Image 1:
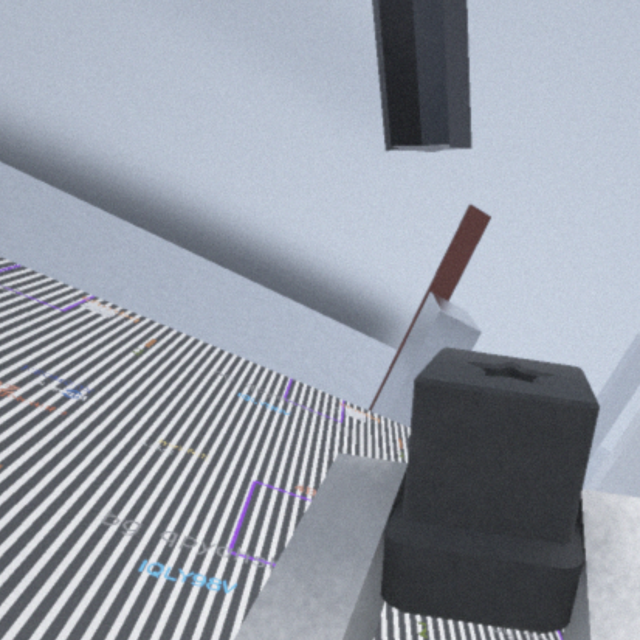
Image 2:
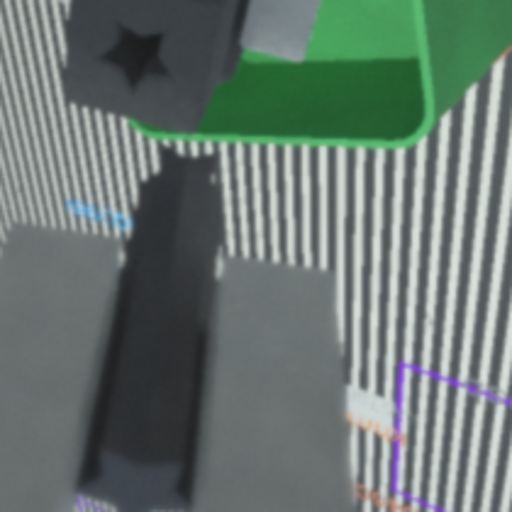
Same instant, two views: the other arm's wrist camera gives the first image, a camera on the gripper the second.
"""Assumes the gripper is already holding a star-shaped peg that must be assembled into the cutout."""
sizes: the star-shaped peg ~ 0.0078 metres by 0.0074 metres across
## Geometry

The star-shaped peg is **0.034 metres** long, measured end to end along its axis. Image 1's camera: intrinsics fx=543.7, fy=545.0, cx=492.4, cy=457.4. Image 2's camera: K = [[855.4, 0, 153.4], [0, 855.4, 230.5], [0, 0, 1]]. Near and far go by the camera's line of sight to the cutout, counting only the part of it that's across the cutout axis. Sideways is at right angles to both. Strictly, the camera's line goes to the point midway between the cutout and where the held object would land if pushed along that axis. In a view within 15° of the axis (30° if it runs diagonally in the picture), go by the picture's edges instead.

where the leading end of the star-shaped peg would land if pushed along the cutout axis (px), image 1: (409, 356)
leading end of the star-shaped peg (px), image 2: (184, 178)
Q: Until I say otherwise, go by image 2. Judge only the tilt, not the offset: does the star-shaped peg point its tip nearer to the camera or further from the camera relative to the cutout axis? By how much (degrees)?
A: 7° further
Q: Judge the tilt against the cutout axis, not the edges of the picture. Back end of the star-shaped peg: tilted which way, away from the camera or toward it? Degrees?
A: Toward the camera, 7°
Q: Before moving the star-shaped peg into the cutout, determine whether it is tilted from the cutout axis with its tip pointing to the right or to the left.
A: left
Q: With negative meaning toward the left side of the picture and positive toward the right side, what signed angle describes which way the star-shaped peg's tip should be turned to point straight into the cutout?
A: +7°
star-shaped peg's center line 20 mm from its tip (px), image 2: (161, 328)
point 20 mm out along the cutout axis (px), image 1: (544, 140)
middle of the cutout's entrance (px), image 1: (510, 371)
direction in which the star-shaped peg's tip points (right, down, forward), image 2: [0.11, -0.59, 0.80]
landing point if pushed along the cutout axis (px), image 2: (225, 81)
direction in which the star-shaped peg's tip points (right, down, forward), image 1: [0.02, 0.91, 0.42]
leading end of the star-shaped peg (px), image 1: (426, 148)
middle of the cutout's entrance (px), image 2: (135, 57)
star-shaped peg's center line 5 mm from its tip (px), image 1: (422, 79)
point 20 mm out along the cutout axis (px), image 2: (73, 159)
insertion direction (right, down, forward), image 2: [0.27, -0.62, 0.74]
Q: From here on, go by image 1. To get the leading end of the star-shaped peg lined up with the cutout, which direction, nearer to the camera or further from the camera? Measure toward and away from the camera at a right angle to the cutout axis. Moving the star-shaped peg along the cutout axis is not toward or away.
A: nearer
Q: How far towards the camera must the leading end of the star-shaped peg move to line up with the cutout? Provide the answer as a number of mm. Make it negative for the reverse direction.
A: 1.0
